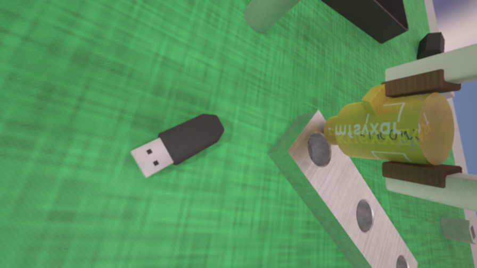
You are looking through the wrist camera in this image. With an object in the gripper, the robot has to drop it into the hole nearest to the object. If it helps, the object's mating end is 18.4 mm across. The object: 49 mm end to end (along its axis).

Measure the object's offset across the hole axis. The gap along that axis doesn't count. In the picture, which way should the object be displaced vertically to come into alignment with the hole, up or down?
Down

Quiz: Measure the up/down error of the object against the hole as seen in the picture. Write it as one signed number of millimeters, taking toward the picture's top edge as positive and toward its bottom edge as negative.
+10 mm

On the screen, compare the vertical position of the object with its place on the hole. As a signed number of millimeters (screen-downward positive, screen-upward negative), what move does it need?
+10 mm

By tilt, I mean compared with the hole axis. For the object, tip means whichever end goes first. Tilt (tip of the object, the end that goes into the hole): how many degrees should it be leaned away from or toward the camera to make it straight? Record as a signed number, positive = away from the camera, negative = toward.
-8°

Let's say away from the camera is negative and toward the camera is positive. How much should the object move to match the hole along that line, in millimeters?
+14 mm

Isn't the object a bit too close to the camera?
No

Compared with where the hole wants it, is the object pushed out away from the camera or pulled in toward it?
Pushed out

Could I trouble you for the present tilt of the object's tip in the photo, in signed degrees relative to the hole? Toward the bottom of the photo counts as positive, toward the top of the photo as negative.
-9°

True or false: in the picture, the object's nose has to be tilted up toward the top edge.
False
